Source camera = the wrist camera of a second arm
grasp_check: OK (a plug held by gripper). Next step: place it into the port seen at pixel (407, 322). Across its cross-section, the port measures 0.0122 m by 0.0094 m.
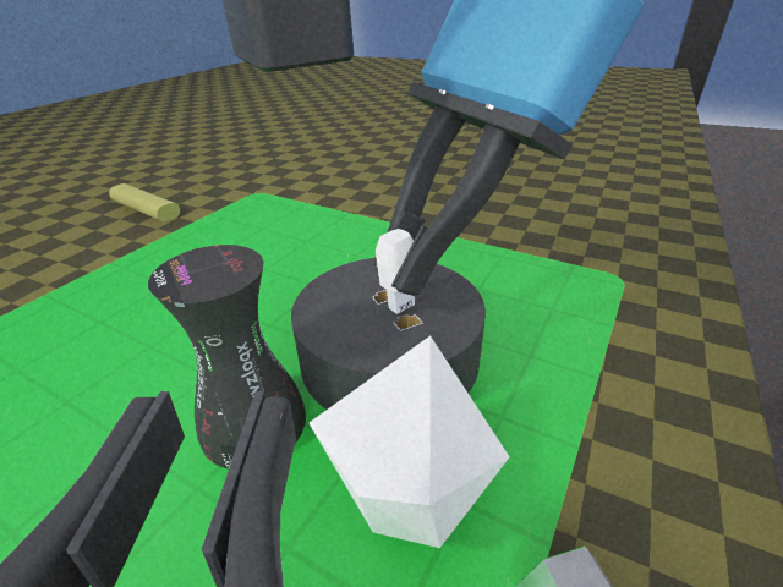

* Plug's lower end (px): (402,306)
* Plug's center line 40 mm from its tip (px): (394,236)
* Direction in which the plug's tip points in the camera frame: [0.10, 0.81, 0.58]
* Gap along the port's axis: 3.4 mm
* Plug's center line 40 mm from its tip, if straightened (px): (401,236)
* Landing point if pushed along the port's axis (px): (402,312)
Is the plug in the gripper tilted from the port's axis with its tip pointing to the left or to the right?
Right
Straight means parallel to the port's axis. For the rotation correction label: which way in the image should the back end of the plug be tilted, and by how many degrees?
Right, 4°
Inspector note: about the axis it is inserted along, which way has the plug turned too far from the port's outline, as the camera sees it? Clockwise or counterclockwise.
counterclockwise
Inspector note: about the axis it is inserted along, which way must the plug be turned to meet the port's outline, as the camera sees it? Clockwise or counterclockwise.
clockwise
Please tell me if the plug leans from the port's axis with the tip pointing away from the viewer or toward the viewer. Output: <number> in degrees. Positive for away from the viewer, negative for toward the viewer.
0
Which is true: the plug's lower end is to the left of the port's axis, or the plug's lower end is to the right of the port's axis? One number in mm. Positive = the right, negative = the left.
-2.9
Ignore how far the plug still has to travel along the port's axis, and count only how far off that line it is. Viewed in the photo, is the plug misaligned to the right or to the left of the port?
Left
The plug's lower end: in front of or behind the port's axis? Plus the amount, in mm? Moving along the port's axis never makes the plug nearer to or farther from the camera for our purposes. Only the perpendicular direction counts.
Behind, 8.7 mm
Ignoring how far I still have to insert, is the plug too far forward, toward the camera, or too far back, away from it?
It's too far back.
